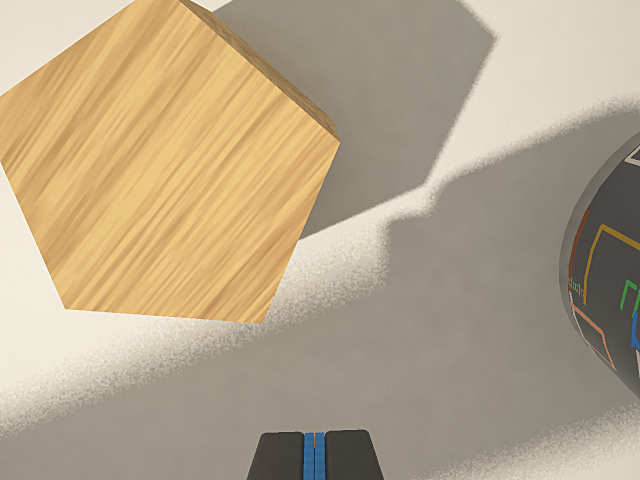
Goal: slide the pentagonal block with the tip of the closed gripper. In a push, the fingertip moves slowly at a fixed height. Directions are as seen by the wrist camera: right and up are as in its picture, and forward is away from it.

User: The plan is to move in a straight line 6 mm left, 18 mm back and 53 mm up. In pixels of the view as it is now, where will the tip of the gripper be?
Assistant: (278, 193)

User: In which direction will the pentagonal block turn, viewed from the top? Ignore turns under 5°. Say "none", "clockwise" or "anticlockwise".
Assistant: anticlockwise

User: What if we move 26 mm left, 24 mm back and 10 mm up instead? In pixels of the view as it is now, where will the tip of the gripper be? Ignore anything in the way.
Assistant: (151, 465)
